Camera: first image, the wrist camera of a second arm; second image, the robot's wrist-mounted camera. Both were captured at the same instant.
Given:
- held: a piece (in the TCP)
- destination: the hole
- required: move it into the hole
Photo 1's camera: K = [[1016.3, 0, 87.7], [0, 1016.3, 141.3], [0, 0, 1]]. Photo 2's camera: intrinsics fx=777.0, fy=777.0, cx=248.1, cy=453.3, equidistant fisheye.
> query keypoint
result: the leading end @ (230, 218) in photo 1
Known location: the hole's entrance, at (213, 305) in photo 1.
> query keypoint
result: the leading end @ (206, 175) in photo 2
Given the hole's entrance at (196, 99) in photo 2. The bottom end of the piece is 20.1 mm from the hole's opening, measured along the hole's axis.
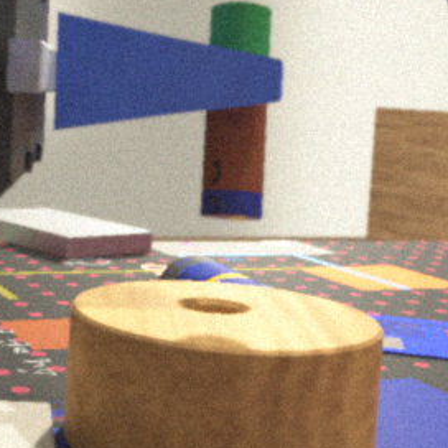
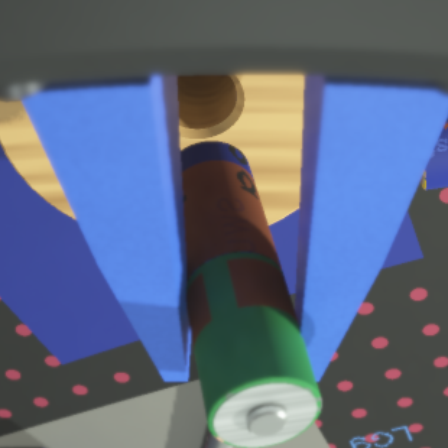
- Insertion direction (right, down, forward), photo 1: [-0.06, 1.00, 0.05]
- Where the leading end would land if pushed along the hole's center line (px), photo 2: (211, 112)
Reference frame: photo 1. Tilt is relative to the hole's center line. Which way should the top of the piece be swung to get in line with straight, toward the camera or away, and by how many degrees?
Toward the camera, 10°
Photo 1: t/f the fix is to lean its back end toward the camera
true
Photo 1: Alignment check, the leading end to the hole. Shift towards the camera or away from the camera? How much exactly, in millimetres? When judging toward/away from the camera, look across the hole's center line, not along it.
3.0 mm towards
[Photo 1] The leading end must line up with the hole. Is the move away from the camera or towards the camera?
Towards
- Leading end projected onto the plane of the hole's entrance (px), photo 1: (225, 303)
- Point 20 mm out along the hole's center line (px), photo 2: (189, 160)
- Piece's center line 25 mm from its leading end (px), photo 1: (236, 112)
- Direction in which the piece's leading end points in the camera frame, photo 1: [-0.07, 0.99, -0.13]
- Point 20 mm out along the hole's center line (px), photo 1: (219, 219)
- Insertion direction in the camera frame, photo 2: [0.00, -0.83, 0.55]
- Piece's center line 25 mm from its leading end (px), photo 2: (231, 276)
